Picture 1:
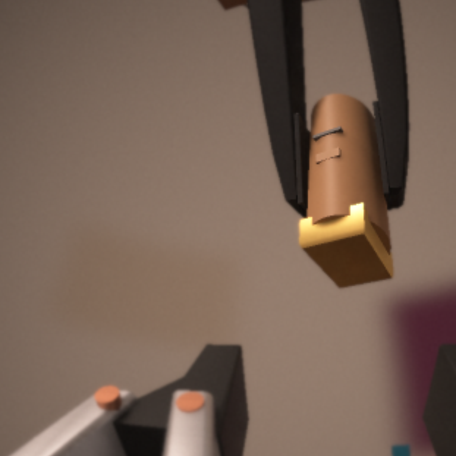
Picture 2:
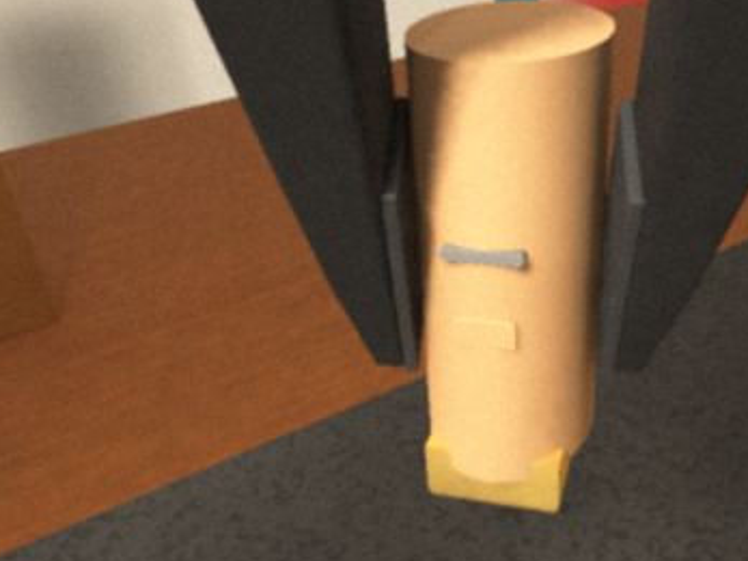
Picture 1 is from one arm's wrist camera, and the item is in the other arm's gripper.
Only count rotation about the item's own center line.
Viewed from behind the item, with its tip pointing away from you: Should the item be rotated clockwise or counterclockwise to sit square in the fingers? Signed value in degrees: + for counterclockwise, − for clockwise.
12
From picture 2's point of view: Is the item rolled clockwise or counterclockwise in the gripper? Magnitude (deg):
12° clockwise
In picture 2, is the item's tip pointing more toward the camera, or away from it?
Away
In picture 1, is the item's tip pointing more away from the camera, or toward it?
Toward
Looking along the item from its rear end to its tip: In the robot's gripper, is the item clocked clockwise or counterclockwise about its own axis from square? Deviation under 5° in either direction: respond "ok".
Clockwise
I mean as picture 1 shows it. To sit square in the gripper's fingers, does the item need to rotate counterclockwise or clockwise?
Clockwise
